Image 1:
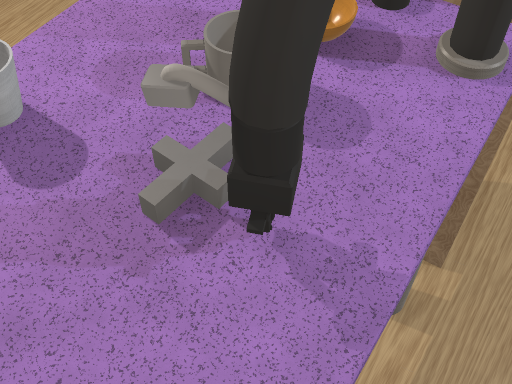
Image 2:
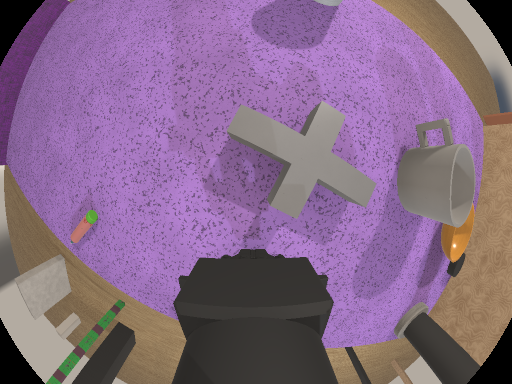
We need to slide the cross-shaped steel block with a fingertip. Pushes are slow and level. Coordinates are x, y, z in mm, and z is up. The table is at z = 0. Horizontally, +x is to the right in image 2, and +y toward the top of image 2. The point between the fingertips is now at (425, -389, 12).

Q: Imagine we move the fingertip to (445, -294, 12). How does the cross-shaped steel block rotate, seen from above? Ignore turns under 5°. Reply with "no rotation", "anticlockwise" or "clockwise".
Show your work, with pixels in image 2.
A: The push goes from (253, 256) to (276, 152).
In image 2, it goes mostly up.
The center of mass is at (305, 158).
The push's line passes left of the center of mass.
Pushing up, left of the center of mass, turns it clockwise.
Answer: clockwise
